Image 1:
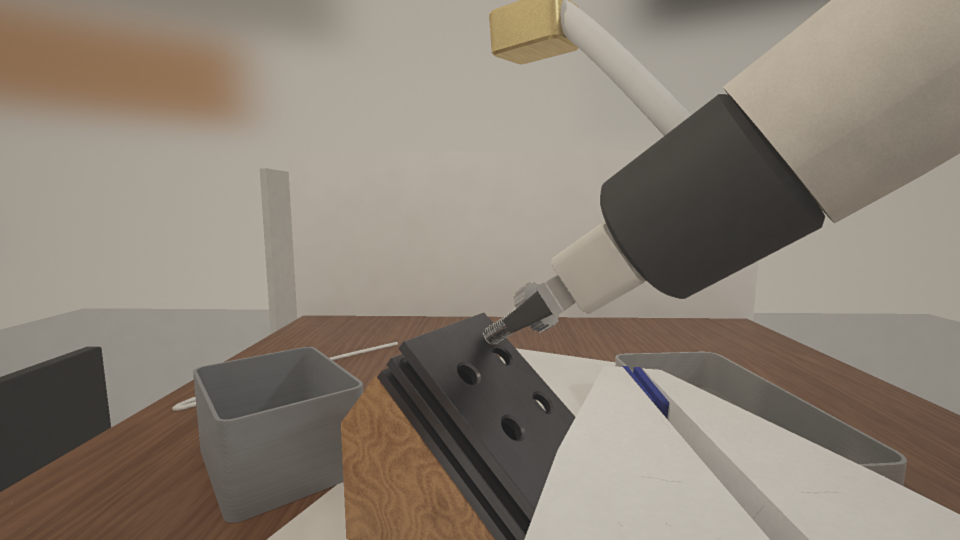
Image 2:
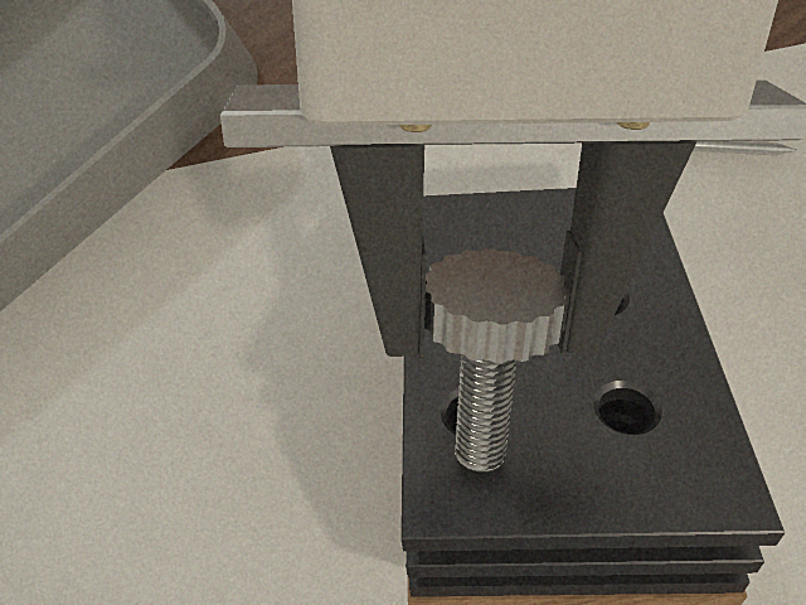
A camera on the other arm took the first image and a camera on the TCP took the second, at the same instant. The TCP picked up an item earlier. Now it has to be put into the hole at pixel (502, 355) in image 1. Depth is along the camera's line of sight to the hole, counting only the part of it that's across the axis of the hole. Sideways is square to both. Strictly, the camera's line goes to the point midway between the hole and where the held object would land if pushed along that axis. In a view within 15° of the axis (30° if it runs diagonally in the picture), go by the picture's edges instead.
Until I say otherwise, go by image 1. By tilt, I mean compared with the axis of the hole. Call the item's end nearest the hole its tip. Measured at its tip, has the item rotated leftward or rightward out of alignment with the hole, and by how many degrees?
Leftward, 13°
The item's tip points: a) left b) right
a
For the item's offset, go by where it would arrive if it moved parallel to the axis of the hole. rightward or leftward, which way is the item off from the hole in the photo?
leftward
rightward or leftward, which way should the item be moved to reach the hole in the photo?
rightward
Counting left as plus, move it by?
-13.6 mm
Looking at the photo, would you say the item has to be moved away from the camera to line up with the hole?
No
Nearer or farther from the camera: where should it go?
nearer
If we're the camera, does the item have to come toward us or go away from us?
toward us
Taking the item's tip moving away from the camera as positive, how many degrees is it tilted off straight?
7°
